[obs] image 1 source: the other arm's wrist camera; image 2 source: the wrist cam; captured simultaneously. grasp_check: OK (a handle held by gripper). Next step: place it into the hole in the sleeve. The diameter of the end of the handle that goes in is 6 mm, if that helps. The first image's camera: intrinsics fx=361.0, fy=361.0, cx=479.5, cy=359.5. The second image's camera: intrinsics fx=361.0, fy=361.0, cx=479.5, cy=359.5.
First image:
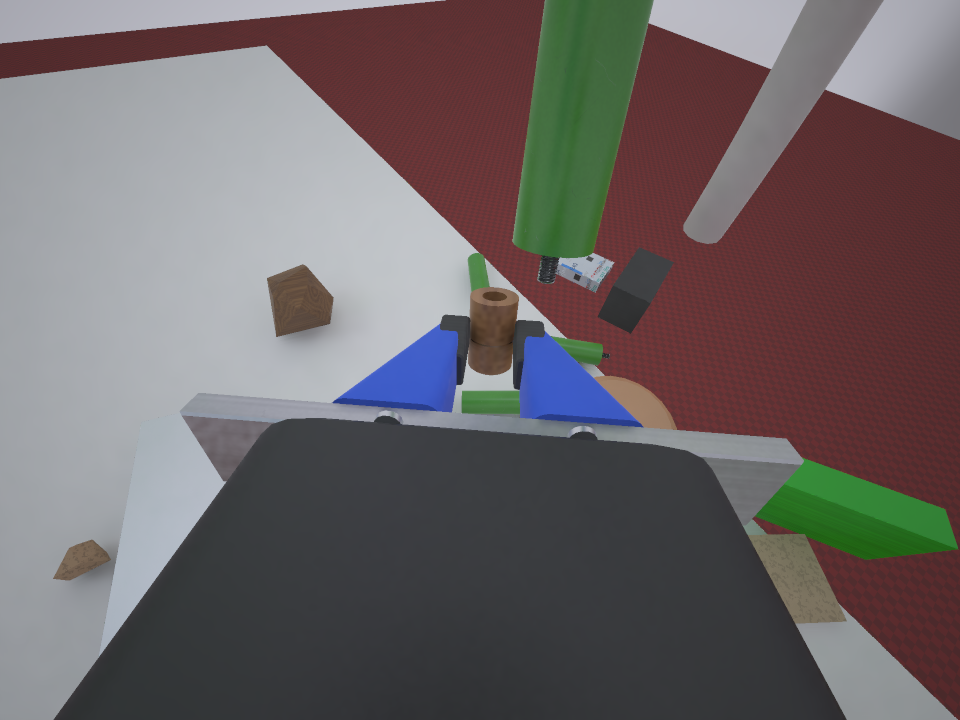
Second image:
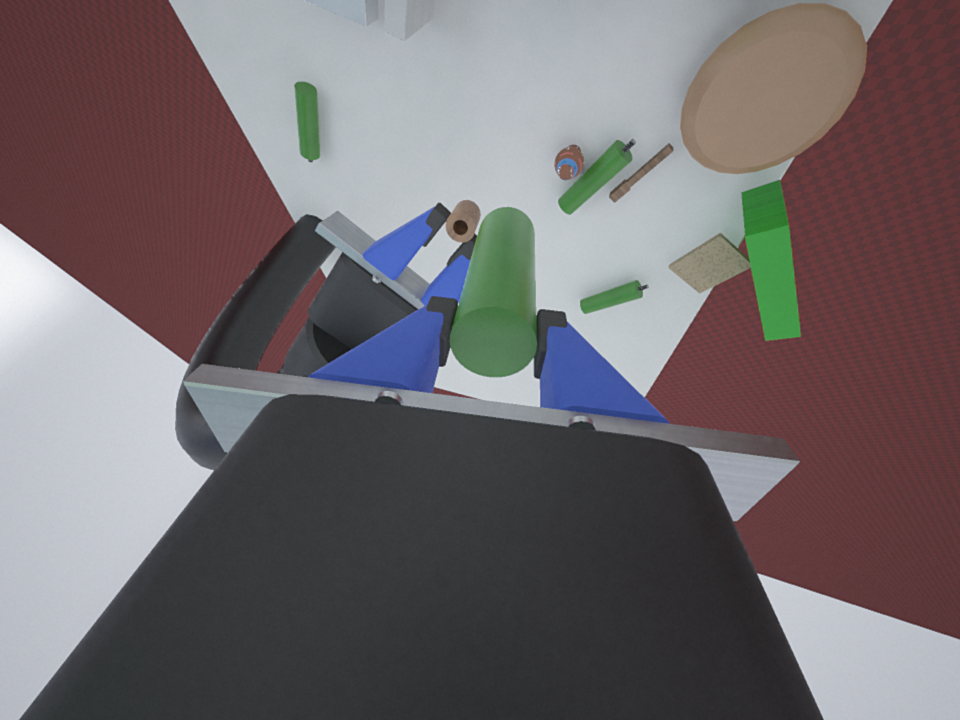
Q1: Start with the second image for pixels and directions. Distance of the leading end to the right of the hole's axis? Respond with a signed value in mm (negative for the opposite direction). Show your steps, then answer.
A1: Leading end at (507, 227), hole at (460, 227)
Gap along the axis ≈ 0.2 mm
Pushed straight in, it lands at (507, 227)
Its miss has a component of 44.4 px to the right
Scale that way ≈ 2.1 px/mm
Offset = 44.4 / 2.1 = 21.1 mm
Answer: 21.1
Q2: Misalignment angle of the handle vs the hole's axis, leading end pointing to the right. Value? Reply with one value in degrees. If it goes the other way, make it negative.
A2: -1
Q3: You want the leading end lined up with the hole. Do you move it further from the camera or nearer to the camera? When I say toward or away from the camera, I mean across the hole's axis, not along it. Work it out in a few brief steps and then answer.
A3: The second image: leading end at (507, 227), hole at (460, 227)
The first image: leading end at (545, 281), hole at (494, 296)
Let g be the gap along the axis, d the offset away from the second image's camera, and s the offset to the right in the second image
s ≈ 21.1 mm
In the second image it looks -11.2 mm out along the axis: 0.33 g + 0.93 d - 0.16 s = -11.2
In the first image it looks 6.1 mm out along the axis: 0.93 g - 0.35 d + 0.14 s = 6.1
Solving: g = 0.2 mm, d = -8.5 mm
Answer: Further
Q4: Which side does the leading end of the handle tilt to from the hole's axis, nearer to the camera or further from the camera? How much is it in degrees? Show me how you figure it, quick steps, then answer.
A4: If it were straight, the handle would be seen about 17° from end-on
It's seen about 19° from end-on
Its tail end leans 19 - 17 = 2° further from the camera, so its leading end points nearer to the camera
Answer: Nearer, 2°
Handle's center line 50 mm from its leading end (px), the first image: (580, 95)
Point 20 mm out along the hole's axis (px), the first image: (499, 226)
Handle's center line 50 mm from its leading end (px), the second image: (501, 273)
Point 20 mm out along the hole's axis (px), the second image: (453, 241)
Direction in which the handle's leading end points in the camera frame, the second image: [0.10, -0.62, 0.78]
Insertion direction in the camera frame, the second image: [0.11, -0.60, 0.80]
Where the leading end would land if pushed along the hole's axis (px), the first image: (545, 281)
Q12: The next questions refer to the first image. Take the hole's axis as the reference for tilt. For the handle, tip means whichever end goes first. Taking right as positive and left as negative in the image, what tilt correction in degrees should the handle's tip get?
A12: 2°
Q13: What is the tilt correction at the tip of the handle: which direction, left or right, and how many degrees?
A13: Right, 2°
